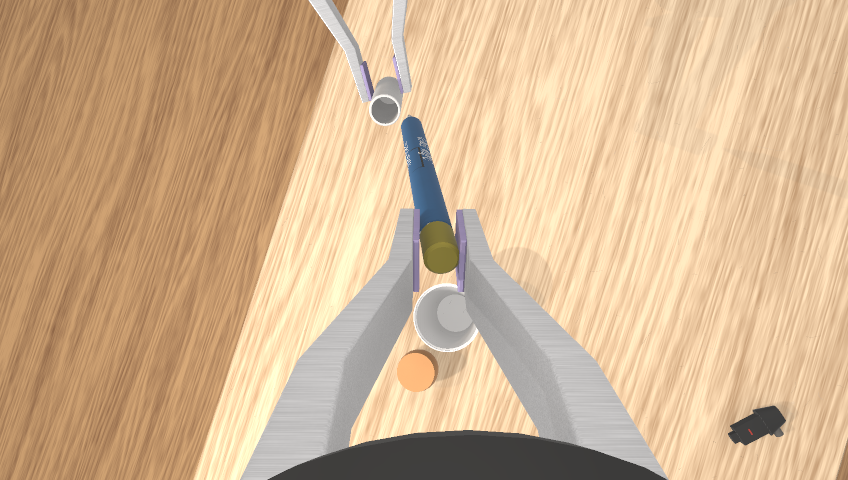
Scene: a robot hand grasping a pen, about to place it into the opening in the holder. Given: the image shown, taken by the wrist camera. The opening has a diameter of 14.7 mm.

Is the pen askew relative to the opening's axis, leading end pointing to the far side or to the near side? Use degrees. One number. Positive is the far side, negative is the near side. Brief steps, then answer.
If it were straight, the pen would be seen about 16° from end-on
It's seen about 16° from end-on
Its tail end leans 16 - 16 = 0°
Answer: 0
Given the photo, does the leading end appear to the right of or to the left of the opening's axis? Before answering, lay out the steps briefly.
Leading end at [408, 115], opening at [384, 110]
Gap along the axis ≈ 2.4 mm
Pushed straight in, it lands at [409, 114]
Its miss has a component of 24.6 px right
Scale that way ≈ 1.84 px/mm
Offset = 24.6 / 1.84 = 13.4 mm
Answer: Right
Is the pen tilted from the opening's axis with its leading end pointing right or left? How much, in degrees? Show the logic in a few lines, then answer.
Leading end at [408, 115]
50 mm back along its center line: [415, 145]
If it were straight, that would be at [406, 146]
The difference has a component of 9.4 px right
At about 2.19 px/mm, that's 9.4 / 2.19 = 4.3 mm
Its tail end leans asin(4.3 / 50) = 5° that way, so its leading end points left
Answer: 5° left
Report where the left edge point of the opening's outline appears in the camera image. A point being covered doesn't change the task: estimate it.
[371, 108]
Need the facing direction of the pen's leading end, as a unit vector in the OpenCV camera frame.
[-0.09, -0.49, 0.87]
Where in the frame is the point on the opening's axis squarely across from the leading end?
[384, 111]
